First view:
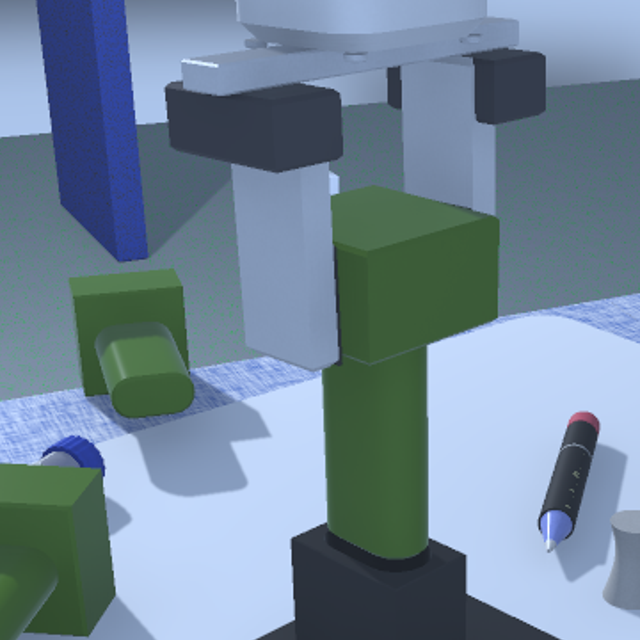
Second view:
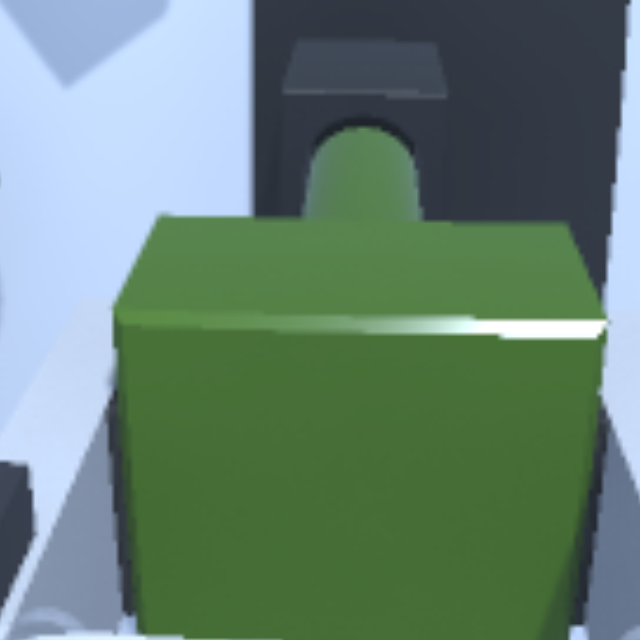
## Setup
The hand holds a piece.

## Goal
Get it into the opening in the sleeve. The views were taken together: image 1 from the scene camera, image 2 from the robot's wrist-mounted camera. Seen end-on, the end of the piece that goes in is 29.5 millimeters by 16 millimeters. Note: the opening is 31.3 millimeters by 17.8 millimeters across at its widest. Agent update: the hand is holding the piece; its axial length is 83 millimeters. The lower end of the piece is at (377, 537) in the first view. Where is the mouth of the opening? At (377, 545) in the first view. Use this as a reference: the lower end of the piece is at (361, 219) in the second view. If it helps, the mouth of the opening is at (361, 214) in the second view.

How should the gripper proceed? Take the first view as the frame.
It's lined up and straight, so push it straight in.
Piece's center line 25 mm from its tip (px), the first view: (375, 447)
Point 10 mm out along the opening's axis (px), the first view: (377, 510)
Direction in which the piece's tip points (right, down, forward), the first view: [-0.01, 0.90, 0.44]
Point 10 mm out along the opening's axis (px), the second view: (361, 237)
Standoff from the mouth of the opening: 2.4 mm
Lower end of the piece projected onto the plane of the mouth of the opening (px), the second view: (362, 214)
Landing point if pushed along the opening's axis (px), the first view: (377, 545)
